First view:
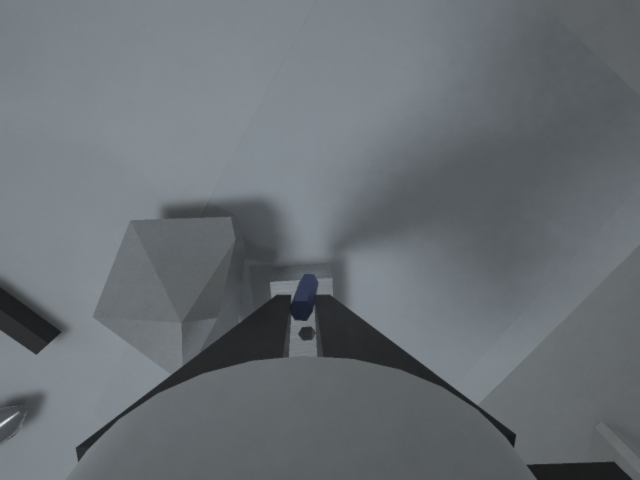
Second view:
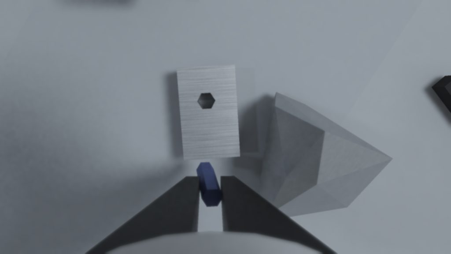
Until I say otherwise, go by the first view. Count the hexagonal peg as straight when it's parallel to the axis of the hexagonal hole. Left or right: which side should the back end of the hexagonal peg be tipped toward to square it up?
Right
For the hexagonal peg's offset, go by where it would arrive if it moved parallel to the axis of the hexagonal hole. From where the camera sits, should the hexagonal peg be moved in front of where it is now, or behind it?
behind
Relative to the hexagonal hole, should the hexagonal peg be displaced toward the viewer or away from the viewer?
Away from the viewer
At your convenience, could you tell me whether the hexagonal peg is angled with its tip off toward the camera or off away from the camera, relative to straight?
Away
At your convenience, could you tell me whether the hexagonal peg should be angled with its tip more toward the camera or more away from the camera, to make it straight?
Toward
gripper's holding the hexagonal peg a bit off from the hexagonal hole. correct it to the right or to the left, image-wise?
to the left
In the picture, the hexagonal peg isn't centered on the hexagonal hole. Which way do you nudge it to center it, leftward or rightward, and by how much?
Leftward, 2.1 mm
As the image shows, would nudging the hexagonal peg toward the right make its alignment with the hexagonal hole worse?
Yes
